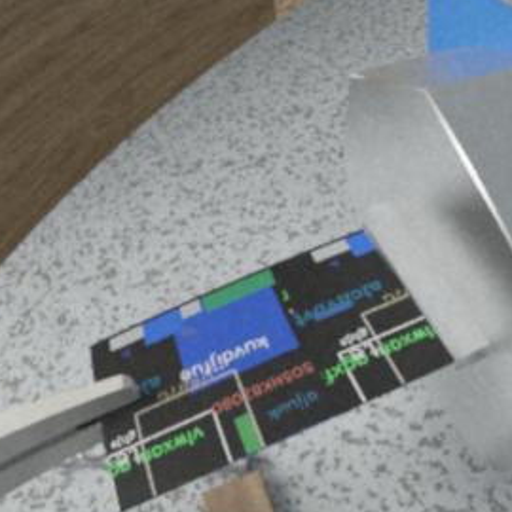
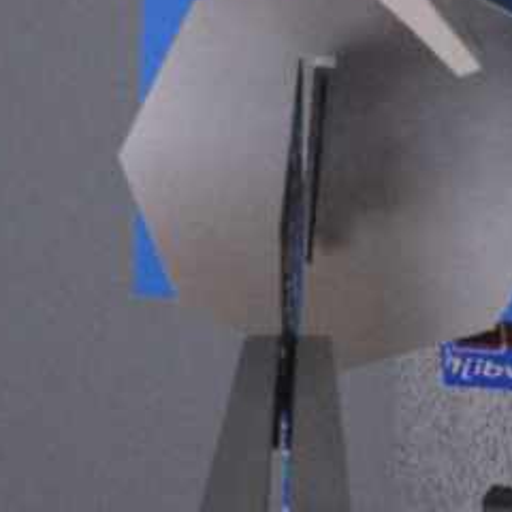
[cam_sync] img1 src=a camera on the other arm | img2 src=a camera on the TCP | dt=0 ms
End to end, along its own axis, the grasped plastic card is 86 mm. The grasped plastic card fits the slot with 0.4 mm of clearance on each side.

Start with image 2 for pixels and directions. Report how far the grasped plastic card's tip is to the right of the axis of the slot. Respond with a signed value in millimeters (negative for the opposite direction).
-4.2
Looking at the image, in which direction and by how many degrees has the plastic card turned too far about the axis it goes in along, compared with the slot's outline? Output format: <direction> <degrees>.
counterclockwise 5
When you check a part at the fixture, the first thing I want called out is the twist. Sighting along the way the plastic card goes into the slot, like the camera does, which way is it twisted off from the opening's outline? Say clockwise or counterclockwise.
counterclockwise
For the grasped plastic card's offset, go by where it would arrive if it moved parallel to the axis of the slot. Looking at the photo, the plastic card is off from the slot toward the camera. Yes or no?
Yes
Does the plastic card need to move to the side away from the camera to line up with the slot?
Yes
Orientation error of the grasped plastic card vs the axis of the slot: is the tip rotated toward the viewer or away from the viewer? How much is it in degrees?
0 deg
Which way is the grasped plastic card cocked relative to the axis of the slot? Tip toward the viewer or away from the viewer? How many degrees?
0 deg
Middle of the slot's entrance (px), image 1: (402, 283)
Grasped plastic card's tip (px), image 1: (404, 287)
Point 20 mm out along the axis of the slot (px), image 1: (334, 311)
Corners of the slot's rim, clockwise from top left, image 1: (362, 221), (450, 355), (449, 358), (362, 225)
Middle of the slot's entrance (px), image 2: (316, 172)
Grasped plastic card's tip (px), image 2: (301, 156)
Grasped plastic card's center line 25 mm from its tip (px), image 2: (298, 201)
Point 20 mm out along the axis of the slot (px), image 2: (315, 207)
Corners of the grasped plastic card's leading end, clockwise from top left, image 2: (299, 63), (302, 63), (304, 244), (300, 244)
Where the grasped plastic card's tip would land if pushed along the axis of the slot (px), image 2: (301, 154)
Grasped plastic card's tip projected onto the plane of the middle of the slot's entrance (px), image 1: (409, 285)
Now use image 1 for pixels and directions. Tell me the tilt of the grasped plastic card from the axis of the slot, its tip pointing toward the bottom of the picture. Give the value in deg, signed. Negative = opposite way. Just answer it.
0
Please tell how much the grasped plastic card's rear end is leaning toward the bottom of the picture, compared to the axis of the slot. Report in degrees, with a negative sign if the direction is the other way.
0
